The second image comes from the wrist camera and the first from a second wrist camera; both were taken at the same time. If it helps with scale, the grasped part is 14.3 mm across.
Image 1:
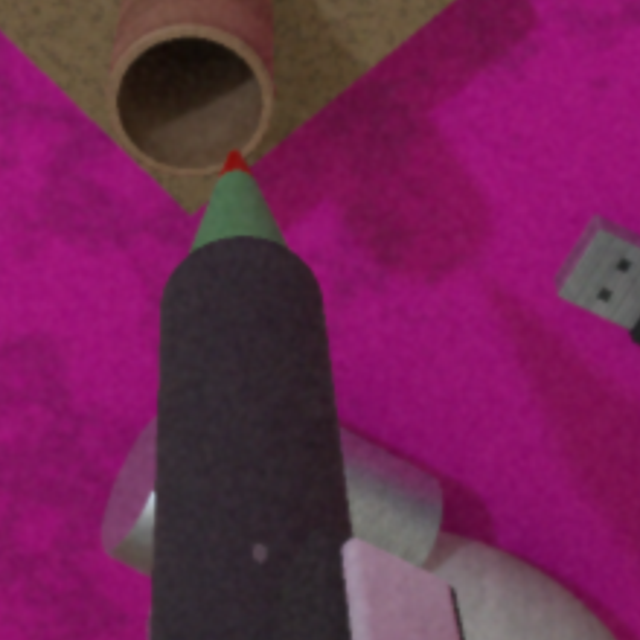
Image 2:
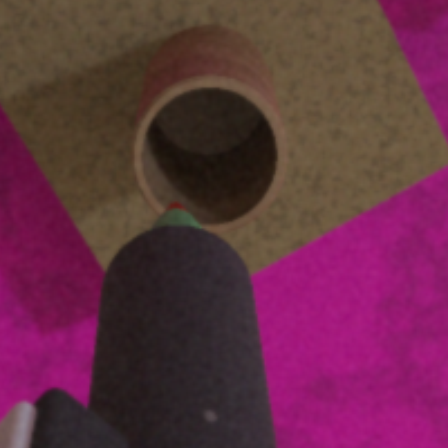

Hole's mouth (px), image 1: x=189, y=103
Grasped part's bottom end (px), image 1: x=235, y=156
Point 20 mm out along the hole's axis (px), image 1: x=182, y=202
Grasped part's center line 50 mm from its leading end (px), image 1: x=249, y=467
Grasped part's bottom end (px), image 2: x=175, y=208
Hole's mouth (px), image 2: x=209, y=157
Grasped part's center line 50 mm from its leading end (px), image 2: x=178, y=395
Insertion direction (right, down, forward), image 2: [0.02, -0.48, 0.88]
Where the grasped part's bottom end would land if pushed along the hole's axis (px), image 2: x=176, y=194
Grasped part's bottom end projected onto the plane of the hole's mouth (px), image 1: x=235, y=127
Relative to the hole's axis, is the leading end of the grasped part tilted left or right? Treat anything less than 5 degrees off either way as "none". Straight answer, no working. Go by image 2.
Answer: none
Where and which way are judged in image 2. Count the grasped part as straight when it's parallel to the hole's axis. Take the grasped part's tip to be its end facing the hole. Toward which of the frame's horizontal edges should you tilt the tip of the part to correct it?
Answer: Toward the bottom edge
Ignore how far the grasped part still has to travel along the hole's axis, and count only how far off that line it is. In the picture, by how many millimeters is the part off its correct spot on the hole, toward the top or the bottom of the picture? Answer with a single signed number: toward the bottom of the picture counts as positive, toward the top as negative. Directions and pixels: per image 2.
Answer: +4.2 mm
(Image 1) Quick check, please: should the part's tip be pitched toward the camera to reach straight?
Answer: Yes
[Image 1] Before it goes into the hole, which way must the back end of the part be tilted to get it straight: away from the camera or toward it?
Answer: The back end must be tilted 2° away from the camera.
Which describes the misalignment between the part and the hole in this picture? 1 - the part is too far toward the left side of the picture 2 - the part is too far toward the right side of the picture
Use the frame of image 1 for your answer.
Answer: 2
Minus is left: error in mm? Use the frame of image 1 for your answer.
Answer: 5.0 mm
